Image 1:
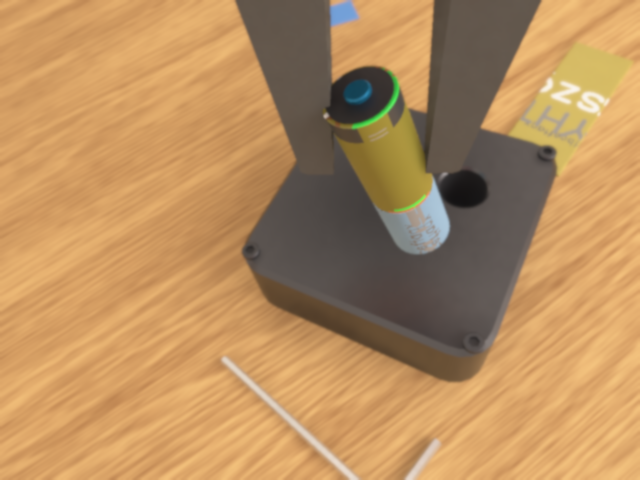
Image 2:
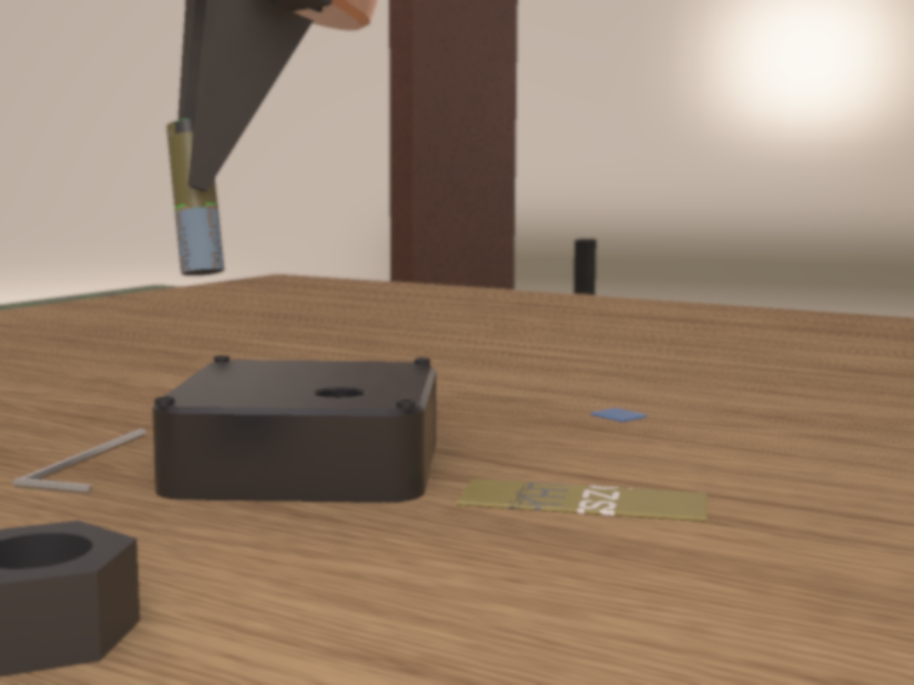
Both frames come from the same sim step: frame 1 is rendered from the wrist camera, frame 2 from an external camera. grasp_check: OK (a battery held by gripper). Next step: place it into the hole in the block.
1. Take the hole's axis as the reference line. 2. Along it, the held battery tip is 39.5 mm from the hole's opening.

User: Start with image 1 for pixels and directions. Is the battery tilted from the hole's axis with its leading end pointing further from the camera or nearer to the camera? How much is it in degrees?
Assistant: 4° further
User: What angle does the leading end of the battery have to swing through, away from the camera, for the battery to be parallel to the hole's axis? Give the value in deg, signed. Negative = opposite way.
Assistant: -4
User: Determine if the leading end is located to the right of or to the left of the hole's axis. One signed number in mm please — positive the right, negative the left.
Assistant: -10.4
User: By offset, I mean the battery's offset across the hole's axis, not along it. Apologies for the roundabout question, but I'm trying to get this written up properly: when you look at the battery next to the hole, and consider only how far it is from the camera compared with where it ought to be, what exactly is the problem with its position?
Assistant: It's too close to the camera
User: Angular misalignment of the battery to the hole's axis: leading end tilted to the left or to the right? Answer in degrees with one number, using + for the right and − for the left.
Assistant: 14
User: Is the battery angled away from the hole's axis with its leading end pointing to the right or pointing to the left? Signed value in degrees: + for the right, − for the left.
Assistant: 14
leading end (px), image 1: [420, 229]
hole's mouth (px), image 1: [463, 186]
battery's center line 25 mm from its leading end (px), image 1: [395, 173]
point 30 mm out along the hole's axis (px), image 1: [474, 128]
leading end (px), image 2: [203, 272]
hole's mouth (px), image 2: [339, 392]
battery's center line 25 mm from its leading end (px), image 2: [195, 198]
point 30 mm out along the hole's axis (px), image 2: [338, 302]
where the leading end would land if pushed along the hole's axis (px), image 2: [206, 390]
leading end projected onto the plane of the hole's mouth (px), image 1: [415, 294]
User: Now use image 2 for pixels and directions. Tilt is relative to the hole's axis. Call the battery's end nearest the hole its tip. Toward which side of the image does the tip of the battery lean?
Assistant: Right
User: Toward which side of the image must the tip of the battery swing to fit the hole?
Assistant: Left
